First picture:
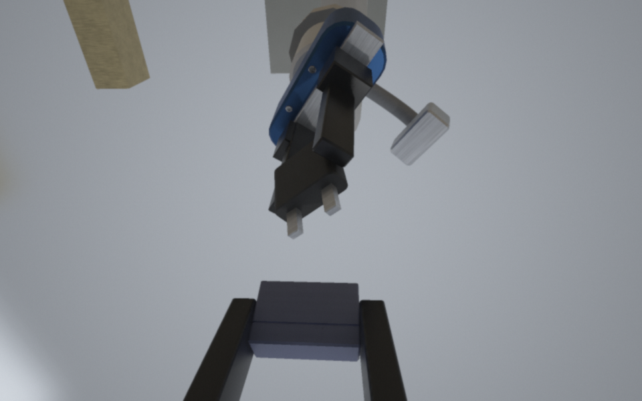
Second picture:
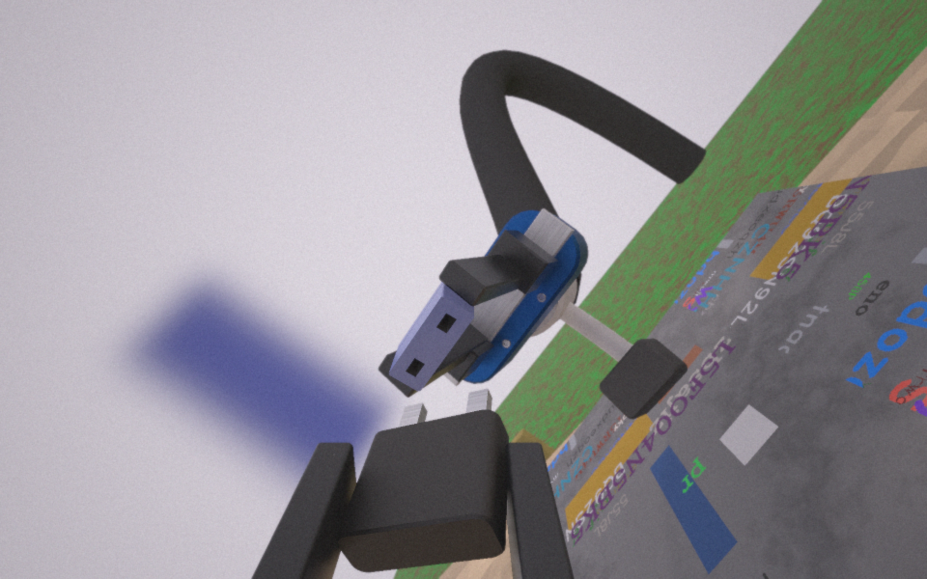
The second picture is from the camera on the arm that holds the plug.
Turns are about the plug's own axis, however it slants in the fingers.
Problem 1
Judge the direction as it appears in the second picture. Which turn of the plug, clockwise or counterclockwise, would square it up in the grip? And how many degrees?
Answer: clockwise, 20.2 degrees
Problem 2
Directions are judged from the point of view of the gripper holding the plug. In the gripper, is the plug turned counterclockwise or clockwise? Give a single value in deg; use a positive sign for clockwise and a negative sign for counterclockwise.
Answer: -20.2
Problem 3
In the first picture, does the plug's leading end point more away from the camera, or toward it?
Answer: toward
